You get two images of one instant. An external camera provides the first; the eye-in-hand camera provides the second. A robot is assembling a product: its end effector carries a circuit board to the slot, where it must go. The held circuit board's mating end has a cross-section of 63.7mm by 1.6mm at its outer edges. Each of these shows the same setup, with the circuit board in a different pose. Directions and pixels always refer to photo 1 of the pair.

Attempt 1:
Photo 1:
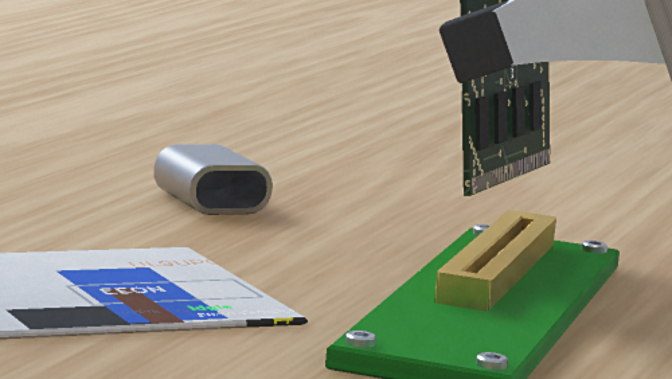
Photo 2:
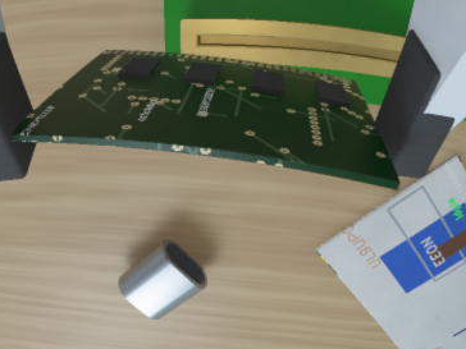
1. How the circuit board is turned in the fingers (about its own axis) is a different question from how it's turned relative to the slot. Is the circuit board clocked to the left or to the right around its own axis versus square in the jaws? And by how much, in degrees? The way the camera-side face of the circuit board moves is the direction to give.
5° left

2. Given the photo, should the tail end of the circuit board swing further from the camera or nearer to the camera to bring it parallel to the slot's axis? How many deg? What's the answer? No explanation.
4° nearer

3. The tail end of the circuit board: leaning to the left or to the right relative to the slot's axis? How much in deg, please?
8° left

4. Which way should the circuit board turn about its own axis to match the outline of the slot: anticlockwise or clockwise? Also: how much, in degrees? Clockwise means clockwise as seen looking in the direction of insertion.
6° anticlockwise
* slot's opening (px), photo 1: [500, 242]
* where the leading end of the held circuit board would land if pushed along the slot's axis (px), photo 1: [504, 221]

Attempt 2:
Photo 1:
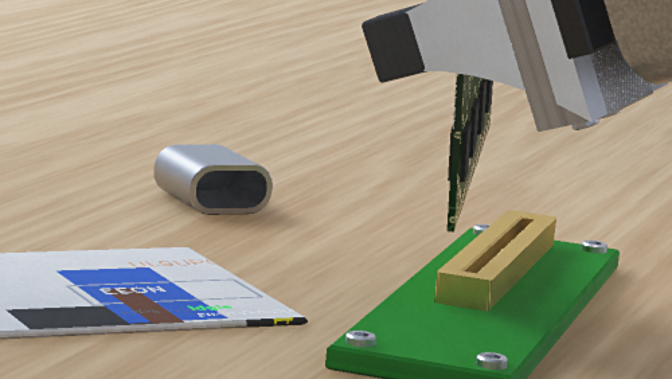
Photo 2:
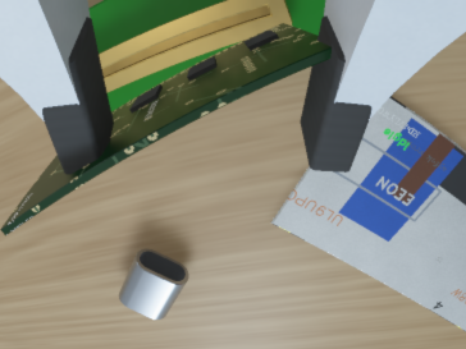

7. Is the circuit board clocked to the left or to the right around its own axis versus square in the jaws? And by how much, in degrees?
28° right

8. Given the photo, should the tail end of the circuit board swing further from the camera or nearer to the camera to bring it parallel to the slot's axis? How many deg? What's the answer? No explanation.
12° further

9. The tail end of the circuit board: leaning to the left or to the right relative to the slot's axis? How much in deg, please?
3° left

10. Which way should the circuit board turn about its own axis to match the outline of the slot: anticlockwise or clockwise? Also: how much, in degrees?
7° clockwise
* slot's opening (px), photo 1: [500, 242]
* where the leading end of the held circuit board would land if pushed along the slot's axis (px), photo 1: [462, 241]
